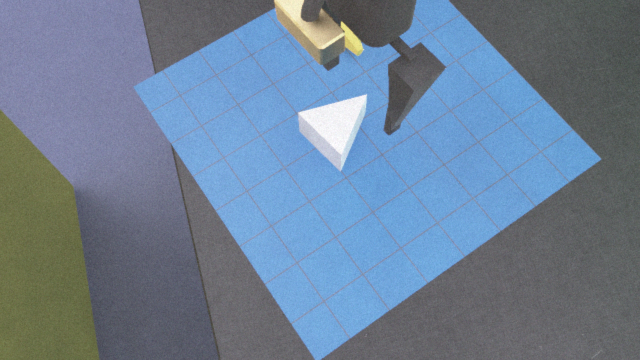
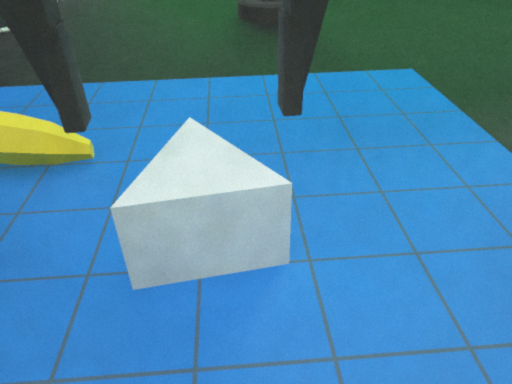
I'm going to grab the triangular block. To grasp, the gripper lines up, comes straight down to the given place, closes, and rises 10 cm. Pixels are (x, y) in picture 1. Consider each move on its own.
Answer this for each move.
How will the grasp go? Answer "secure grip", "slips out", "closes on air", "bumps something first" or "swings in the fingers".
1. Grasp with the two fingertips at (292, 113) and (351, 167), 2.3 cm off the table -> secure grip
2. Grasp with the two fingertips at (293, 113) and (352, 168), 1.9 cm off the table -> secure grip
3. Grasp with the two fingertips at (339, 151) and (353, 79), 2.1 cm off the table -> bumps something first
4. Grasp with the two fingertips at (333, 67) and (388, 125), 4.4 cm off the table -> closes on air
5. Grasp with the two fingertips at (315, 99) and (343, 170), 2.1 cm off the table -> secure grip
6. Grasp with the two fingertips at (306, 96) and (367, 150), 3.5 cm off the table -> secure grip
